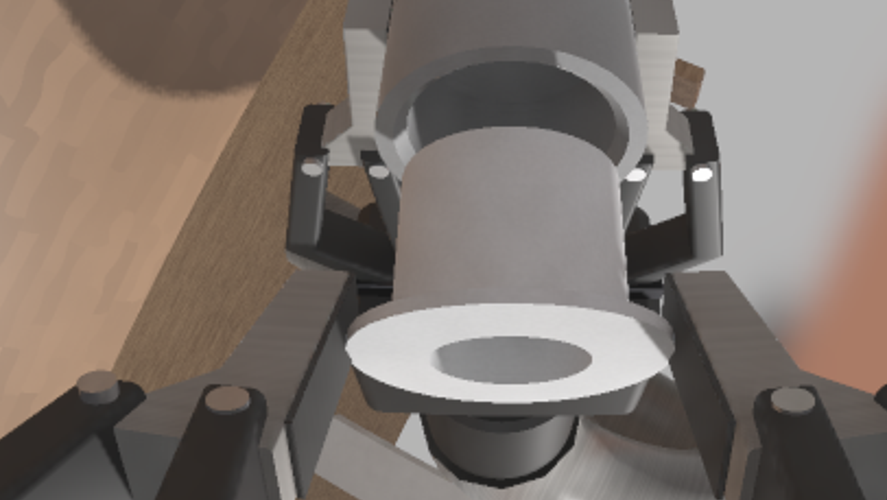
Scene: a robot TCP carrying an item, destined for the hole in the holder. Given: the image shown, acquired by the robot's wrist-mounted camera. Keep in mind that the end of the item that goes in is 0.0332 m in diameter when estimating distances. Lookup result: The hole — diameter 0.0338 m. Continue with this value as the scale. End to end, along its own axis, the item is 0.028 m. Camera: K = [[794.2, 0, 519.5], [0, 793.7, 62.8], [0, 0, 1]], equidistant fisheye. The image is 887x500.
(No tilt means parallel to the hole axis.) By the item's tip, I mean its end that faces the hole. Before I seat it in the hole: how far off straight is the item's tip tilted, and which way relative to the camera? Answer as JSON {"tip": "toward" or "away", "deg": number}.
{"tip": "toward", "deg": 5}
